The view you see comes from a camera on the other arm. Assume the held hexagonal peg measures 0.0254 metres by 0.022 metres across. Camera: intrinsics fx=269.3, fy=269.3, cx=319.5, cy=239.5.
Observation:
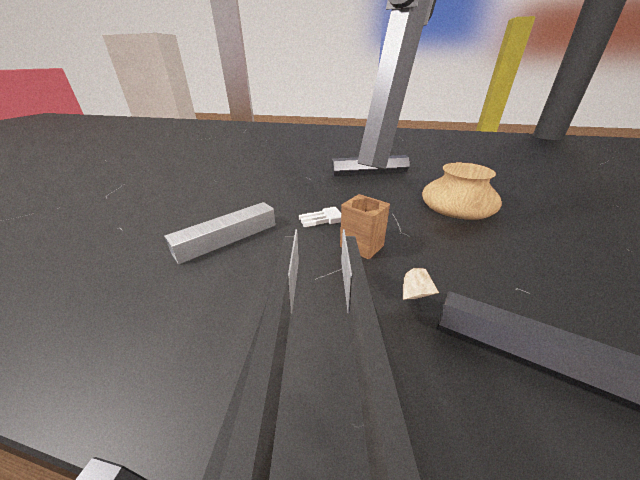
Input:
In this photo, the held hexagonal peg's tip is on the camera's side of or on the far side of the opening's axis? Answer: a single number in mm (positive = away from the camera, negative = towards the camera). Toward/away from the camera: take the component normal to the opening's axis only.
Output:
5.5
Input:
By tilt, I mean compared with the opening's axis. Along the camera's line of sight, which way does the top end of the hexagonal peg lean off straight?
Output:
Away from the camera
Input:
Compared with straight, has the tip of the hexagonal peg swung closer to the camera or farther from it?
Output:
closer
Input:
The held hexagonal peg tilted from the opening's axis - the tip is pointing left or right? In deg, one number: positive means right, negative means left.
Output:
-8
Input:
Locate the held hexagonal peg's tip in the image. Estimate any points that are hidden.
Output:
[371, 166]
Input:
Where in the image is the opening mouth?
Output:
[365, 204]
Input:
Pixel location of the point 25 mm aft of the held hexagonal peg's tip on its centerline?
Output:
[379, 132]
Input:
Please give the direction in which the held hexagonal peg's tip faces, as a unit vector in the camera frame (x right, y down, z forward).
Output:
[-0.18, 0.93, 0.32]
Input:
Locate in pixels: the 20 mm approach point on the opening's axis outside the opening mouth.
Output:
[367, 181]
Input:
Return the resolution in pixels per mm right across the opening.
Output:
1.2
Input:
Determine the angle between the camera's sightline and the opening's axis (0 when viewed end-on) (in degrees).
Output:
64
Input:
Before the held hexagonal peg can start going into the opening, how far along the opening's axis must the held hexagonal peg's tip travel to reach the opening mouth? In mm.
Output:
30.3 mm
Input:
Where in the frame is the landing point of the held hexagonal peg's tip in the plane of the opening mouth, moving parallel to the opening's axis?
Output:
[367, 201]
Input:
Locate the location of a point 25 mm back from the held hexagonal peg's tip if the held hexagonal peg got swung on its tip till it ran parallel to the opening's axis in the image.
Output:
[374, 132]
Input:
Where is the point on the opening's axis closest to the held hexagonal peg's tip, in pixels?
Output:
[369, 168]
